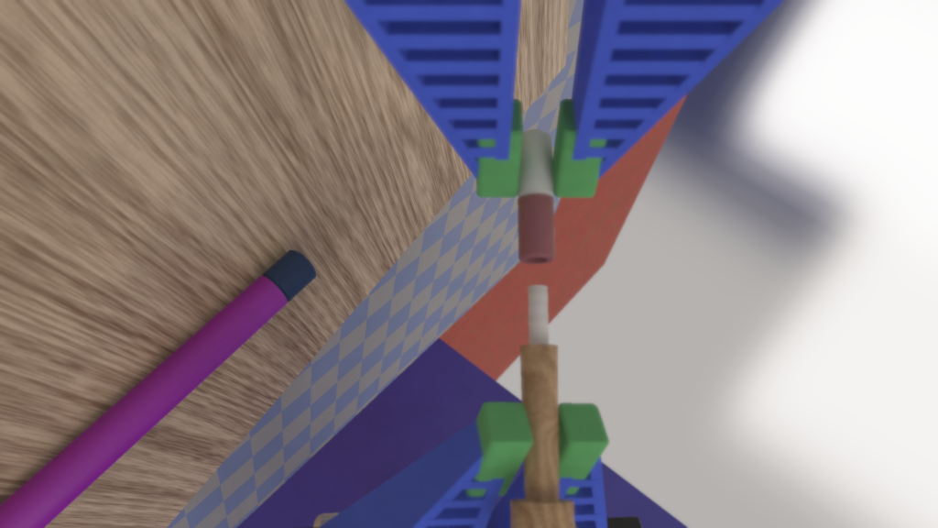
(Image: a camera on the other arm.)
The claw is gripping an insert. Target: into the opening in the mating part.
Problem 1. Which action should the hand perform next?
It's lined up and straight, so guide it straight in.
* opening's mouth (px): [536, 260]
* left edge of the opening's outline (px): [526, 260]
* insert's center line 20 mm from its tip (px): [539, 390]
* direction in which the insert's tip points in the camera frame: [0.00, -0.97, 0.24]
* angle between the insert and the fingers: 57 deg
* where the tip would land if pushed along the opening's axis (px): [537, 260]
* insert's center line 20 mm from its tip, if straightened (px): [540, 390]
